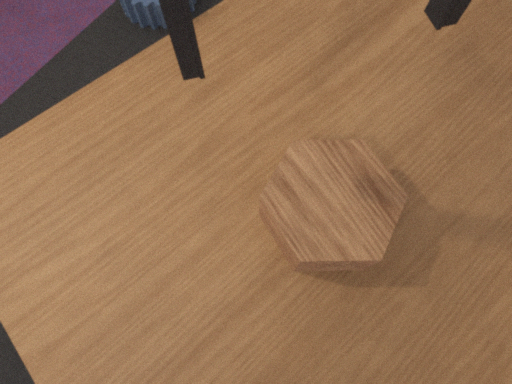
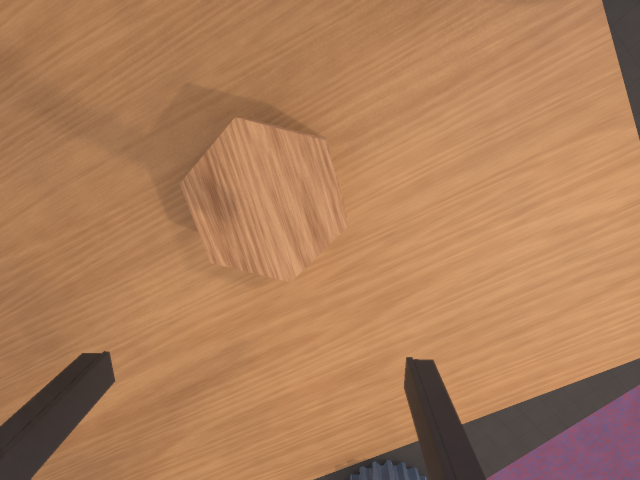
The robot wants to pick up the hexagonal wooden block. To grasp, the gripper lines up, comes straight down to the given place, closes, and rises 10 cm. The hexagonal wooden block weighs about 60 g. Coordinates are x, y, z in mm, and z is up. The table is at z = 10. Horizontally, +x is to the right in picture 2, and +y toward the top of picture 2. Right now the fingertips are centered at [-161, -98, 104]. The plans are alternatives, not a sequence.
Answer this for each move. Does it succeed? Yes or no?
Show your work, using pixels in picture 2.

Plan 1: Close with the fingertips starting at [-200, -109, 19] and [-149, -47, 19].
Open fingertips: [216, 279] and [315, 155]
Their height above the table: 9 mm
Way in: a finger hits the hexagonal wooden block at [304, 150].
Answer: No

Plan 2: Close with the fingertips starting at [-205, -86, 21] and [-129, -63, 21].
Open fingertips: [199, 236] and [359, 191]
Their height above the table: 11 mm
Way in: clear.
The fingers overlap it by 17 mm from their tips.
Width at the pads: 62 mm
Once gripped, the pads press on it head-on.
Weight: about 60 g
Center of mass: [270, 198], 8 mm horizontally from the middle of where it's gripped
The pads can hold that.
Answer: Yes

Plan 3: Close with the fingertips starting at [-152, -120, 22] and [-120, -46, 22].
Open fingertips: [310, 302] and [379, 154]
Their height above the table: 12 mm
Way in: clear.
The fingers overlap it by 17 mm from their tips.
They only catch its edge, so the first finger pushes it aside.
Answer: No

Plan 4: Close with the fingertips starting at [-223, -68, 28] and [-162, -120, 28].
Open fingertips: [151, 203] and [287, 307]
Their height above the table: 18 mm
Way in: clear.
The fingers overlap it by 11 mm from their tips.
They meet a corner or a slope.
That's too steep for friction to hold.
Answer: No

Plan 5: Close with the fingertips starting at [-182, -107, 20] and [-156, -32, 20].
Open fingertips: [251, 277] and [299, 119]
Their height above the table: 10 mm
Way in: clear.
The fingers overlap it by 19 mm from their tips.
Width at the pads: 64 mm
Once gripped, the pads press on it about 5° from head-on.
Weight: about 60 g
Center of mass: [270, 198], 2 mm horizontally from the middle of where it's gripped
The pads can hold that.
Answer: Yes

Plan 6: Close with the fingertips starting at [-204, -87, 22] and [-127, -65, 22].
Open fingertips: [202, 240] and [361, 194]
Their height above the table: 12 mm
Way in: clear.
The fingers overlap it by 17 mm from their tips.
Width at the pads: 62 mm
Once gripped, the pads press on it head-on.
Weight: about 60 g
Center of mass: [270, 198], 10 mm horizontally from the middle of where it's gripped
The pads can hold that.
Answer: Yes

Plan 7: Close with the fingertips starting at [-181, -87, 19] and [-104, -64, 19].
Open fingertips: [250, 238] and [410, 193]
Their height above the table: 9 mm
Way in: a finger hits the hexagonal wooden block at [243, 260].
Answer: No

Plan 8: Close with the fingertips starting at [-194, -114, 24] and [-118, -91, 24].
Open fingertips: [225, 293] and [380, 249]
Their height above the table: 14 mm
Way in: clear.
The fingers overlap it by 15 mm from their tips.
They only catch its edge, so the first finger pushes it aside.
Answer: No
